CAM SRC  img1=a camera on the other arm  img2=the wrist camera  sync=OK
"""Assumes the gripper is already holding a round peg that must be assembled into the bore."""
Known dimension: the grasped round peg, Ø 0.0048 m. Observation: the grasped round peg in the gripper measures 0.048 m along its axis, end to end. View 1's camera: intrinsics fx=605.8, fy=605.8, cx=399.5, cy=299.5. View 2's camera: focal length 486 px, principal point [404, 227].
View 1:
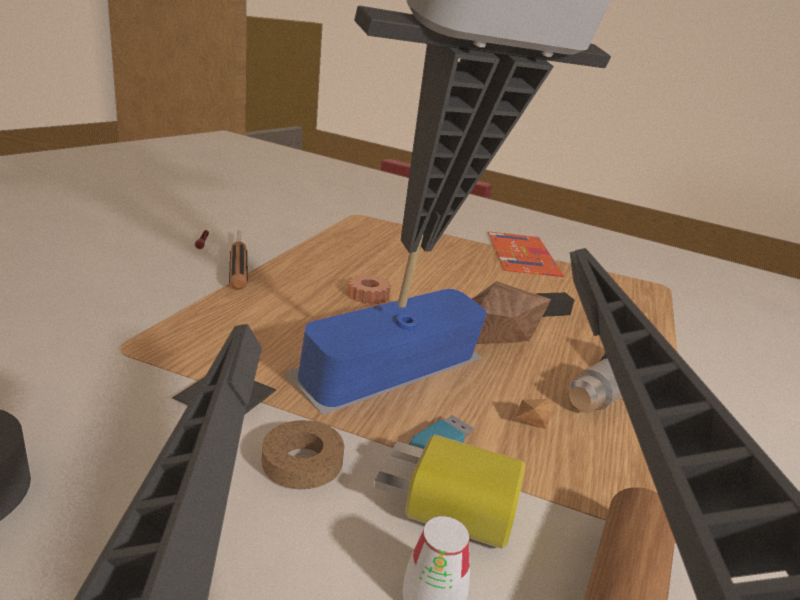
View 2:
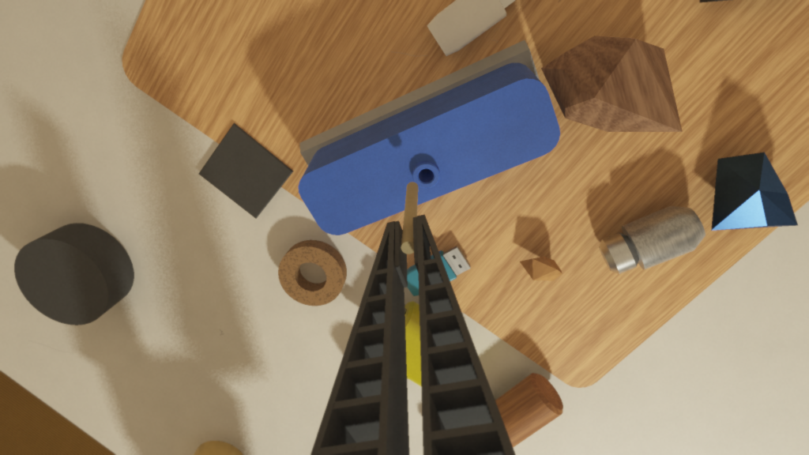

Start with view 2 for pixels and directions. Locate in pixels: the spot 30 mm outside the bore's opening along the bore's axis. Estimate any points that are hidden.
[426, 208]

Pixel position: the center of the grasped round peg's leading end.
[412, 187]

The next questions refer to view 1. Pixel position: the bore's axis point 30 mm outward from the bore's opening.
[419, 272]

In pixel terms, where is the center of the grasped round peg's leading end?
[401, 304]

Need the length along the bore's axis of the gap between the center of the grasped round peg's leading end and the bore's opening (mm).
10 mm

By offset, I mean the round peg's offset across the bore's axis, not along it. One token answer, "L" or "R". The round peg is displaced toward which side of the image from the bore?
L

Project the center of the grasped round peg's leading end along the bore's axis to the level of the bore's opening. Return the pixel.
[397, 319]

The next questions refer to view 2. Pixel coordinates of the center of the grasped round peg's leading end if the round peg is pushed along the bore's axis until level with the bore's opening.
[413, 177]

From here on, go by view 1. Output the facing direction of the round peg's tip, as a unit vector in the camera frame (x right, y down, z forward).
[-0.20, 0.84, 0.51]

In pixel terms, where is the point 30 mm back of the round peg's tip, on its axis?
[413, 256]

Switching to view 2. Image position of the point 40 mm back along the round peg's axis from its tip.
[409, 235]

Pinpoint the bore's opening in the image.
[426, 176]

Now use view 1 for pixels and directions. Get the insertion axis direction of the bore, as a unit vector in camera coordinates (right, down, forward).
[-0.21, 0.83, 0.51]

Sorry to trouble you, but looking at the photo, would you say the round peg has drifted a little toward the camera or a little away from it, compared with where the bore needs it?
toward

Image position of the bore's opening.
[407, 319]

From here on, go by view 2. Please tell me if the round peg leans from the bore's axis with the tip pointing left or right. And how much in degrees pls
0°
